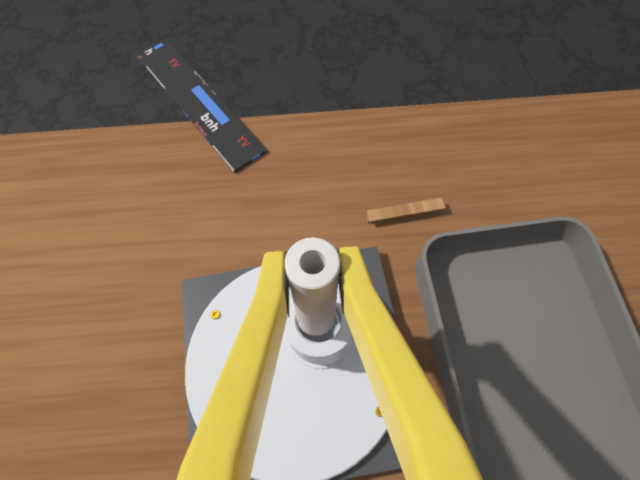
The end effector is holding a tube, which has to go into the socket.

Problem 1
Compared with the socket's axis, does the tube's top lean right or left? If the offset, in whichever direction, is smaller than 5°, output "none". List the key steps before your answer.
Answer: Tip at (316, 316)
50 mm back along its center line: (314, 286)
If it were straight, that would be at (311, 287)
The difference has a component of 2.5 px right
At about 2.36 px/mm, that's 2.5 / 2.36 = 1.1 mm
Its top leans asin(1.1 / 50) = 1° that way, so its tip points left
=> none
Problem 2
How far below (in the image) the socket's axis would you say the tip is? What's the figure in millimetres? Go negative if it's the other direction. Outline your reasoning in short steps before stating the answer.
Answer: Tip at (316, 316), socket at (319, 319)
Gap along the axis ≈ 2.5 mm
Pushed straight in, it lands at (316, 317)
Its miss has a component of 1.8 px toward the top of the picture
Scale that way ≈ 1.85 px/mm
Offset = 1.8 / 1.85 = 1.0 mm
=> -1.0
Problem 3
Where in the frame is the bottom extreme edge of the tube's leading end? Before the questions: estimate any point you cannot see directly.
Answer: (315, 335)
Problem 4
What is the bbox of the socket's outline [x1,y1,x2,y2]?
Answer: [296, 298, 341, 341]
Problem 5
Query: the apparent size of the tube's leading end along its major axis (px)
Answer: 38 px
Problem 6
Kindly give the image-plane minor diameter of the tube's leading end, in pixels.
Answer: 37 px
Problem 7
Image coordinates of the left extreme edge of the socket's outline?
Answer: (296, 319)
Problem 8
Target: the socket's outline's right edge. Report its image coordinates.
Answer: (341, 319)
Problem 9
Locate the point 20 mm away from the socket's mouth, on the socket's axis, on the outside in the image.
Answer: (317, 309)
